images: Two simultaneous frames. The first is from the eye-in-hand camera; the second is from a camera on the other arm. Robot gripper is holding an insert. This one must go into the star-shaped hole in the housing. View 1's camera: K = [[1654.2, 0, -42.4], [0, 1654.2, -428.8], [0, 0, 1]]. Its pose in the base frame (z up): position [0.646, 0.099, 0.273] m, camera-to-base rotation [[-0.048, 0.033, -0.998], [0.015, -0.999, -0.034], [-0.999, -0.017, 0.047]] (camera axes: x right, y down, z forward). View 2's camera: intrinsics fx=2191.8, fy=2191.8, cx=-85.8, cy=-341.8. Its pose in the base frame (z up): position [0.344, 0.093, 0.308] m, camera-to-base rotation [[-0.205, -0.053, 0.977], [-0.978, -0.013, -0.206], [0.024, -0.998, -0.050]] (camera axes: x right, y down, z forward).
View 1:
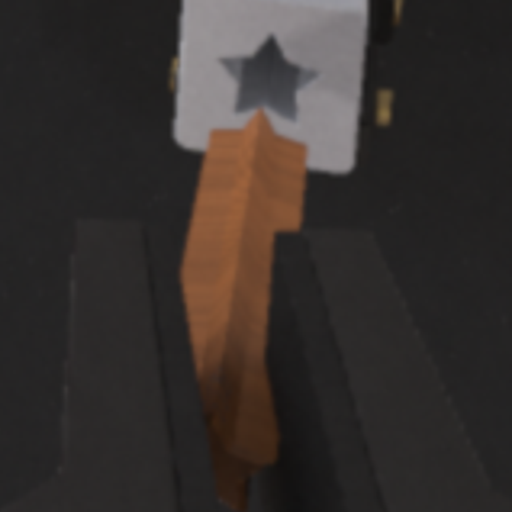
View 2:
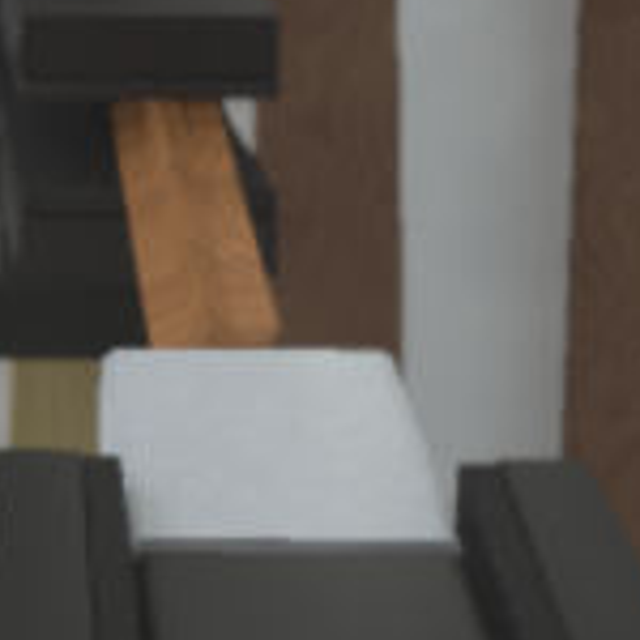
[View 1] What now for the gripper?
It's lined up and straight, so push it straight in.
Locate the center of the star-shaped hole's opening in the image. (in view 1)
(268, 81)
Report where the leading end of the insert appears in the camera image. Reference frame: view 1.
(258, 147)
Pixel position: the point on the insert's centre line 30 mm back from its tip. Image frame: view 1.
(226, 360)
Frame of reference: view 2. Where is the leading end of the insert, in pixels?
(223, 369)
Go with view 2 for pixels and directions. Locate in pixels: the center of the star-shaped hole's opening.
(242, 471)
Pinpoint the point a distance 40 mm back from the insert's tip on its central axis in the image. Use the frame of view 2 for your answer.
(165, 111)
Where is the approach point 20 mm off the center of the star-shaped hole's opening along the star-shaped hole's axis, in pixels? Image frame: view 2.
(205, 307)
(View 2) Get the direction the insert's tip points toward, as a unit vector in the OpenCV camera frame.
[-0.01, 0.26, -0.97]
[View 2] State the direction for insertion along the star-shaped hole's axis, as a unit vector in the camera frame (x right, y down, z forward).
[-0.01, 0.25, -0.97]
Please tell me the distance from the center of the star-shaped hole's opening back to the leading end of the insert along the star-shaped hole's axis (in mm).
11.7 mm
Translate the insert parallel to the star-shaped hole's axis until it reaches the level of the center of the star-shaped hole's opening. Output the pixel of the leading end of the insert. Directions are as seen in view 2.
(246, 470)
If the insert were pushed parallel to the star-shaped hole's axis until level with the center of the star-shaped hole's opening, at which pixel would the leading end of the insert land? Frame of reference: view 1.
(267, 83)
